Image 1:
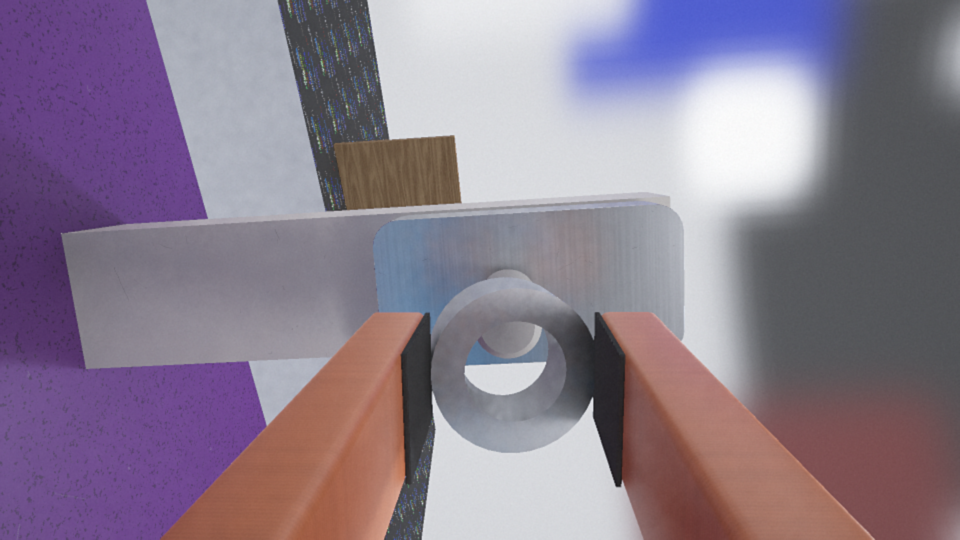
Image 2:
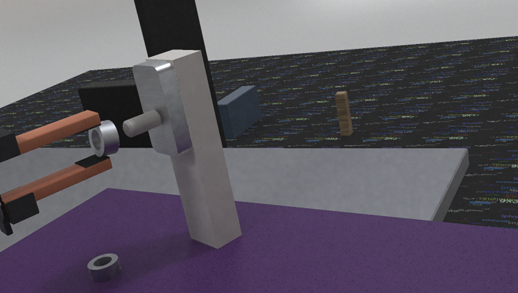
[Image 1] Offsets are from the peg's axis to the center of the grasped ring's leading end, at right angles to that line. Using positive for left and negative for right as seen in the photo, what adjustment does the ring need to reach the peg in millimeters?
-0.7 mm
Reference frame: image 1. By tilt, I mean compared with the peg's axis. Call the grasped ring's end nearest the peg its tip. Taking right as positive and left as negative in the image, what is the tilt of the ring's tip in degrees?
-9.2°
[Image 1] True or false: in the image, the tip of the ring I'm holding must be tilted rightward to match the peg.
True
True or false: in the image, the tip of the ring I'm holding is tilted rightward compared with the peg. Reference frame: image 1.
False
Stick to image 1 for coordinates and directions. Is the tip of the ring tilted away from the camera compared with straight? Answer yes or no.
yes
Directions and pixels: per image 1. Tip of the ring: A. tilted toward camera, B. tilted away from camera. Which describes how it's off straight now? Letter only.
B
